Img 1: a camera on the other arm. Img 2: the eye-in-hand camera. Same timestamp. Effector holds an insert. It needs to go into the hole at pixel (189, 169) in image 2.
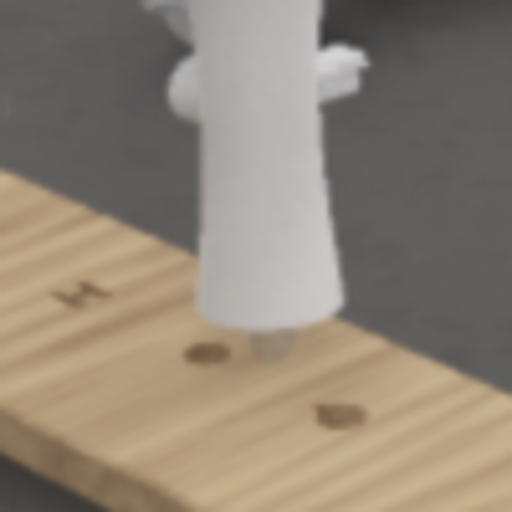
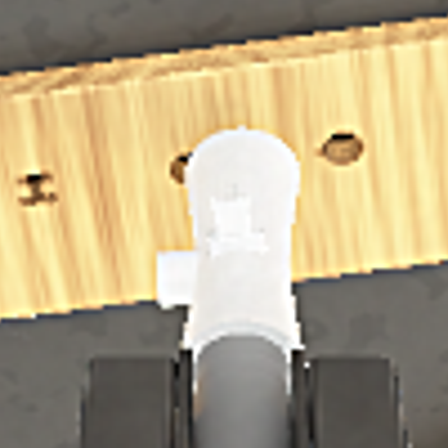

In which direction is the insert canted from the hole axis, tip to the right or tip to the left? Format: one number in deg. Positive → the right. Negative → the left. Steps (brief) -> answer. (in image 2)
Tip at [242, 150]
30 mm back along its center line: [241, 341]
If it were straight, that would be at [266, 353]
The difference has a component of 23.7 px to the left
At about 11.57 px/mm, that's 23.7 / 11.57 = 2.0 mm
Its tail end leans asin(2.0 / 30) = 4° that way, so its tip points to the right
=> 4

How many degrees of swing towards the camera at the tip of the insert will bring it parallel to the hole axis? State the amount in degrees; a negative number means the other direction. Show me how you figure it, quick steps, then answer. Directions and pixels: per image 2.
Tip at [242, 150]
30 mm back along its center line: [241, 341]
If it were straight, that would be at [266, 353]
The difference has a component of 13.4 px nearer to the camera
At about 8.77 px/mm, that's 13.4 / 8.77 = 1.5 mm
Its tail end leans asin(1.5 / 30) = 3° that way, so its tip points further from the camera
=> 3

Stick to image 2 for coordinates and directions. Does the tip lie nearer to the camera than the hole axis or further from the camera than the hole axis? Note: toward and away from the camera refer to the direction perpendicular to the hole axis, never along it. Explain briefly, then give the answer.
Image 2: tip at [242, 150], hole at [189, 169]
Image 1: tip at [272, 359], hole at [206, 353]
Let g be the gap along the axis, d the offset away from image 2's camera, and s the offset to the right in image 2
s ≈ 5.4 mm
In image 2 it looks -1.4 mm out along the axis: 0.59 g + 0.8 d - 0.02 s = -1.4
In image 1 it looks -0.7 mm out along the axis: 0.9 g - 0.26 d - 0.35 s = -0.7
Solving: g = 0.7 mm, d = -2.1 mm
=> Nearer
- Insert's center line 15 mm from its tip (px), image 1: [262, 170]
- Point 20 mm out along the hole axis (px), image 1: [192, 111]
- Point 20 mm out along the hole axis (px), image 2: [200, 299]
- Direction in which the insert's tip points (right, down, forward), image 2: [0.01, -0.52, 0.85]
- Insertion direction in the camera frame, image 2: [-0.06, -0.56, 0.82]
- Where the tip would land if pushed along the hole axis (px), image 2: [242, 146]
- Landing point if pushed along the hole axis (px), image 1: [272, 367]

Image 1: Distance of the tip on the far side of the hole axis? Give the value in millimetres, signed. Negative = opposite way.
-3.0

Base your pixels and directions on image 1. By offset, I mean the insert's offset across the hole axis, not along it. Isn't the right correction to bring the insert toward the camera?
No
